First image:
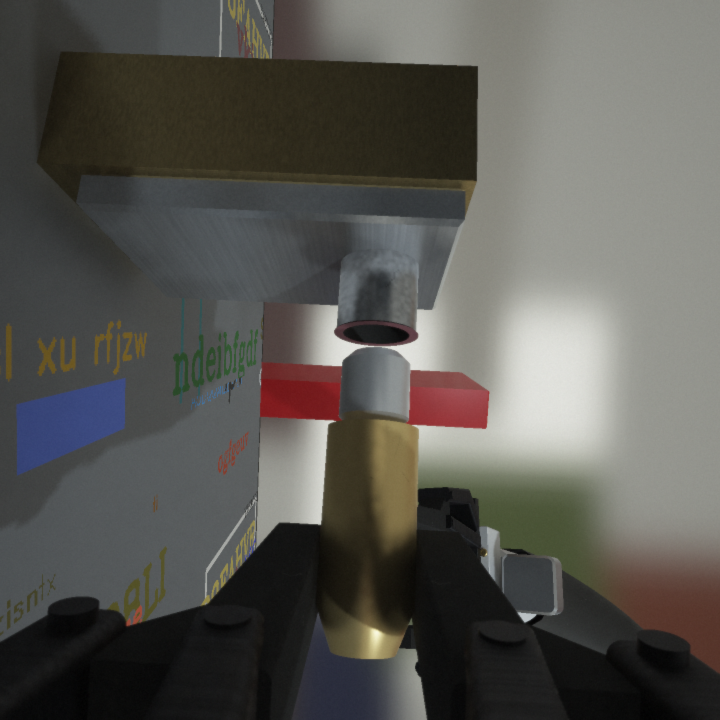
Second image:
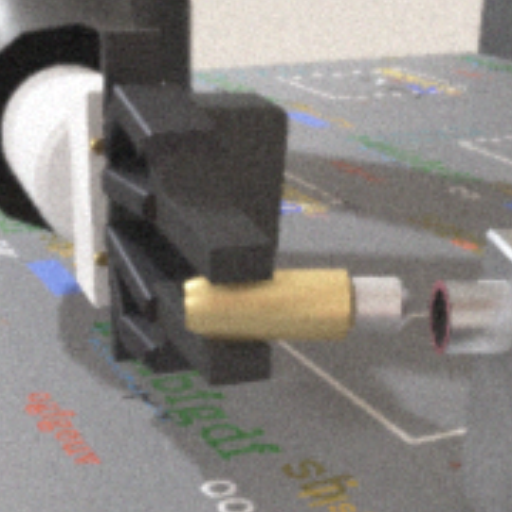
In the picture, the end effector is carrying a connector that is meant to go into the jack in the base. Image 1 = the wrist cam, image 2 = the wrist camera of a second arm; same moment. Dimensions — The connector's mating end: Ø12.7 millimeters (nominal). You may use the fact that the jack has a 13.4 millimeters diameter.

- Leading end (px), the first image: (376, 354)
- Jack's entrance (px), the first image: (376, 334)
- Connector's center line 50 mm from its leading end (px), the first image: (363, 649)
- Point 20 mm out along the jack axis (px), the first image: (371, 433)
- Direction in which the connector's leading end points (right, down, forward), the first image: [0.05, -0.95, 0.29]
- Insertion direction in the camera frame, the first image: [0.06, -0.97, 0.24]
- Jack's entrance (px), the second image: (439, 317)
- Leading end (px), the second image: (404, 305)
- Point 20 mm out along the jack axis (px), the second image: (352, 320)
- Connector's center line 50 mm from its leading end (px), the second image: (188, 305)
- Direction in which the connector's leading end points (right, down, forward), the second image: [1.00, -0.01, 0.04]
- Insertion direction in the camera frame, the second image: [1.00, -0.04, 0.09]
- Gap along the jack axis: 6.3 mm
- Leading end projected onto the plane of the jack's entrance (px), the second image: (430, 304)
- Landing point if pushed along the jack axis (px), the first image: (378, 322)
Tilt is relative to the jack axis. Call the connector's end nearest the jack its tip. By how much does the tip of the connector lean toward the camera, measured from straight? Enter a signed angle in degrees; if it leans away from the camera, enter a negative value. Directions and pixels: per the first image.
-3.2°
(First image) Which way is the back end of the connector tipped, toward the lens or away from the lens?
Toward the lens
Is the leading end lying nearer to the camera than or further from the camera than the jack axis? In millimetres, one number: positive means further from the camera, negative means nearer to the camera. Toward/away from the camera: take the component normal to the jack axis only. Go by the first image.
-7.9
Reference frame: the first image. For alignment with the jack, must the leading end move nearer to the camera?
No
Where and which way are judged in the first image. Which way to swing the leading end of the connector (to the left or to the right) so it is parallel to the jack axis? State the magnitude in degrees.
Right, 0.3°
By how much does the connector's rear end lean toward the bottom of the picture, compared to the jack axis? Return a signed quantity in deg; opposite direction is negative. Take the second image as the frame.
-1.4
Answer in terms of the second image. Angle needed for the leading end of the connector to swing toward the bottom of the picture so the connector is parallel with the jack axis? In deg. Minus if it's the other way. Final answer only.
-1.4
